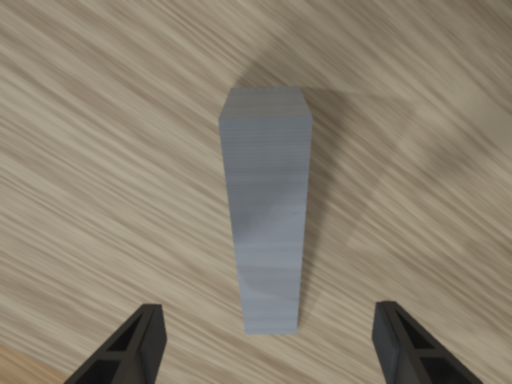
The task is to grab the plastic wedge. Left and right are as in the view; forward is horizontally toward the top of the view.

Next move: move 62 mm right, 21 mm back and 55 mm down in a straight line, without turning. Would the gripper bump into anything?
Yes.
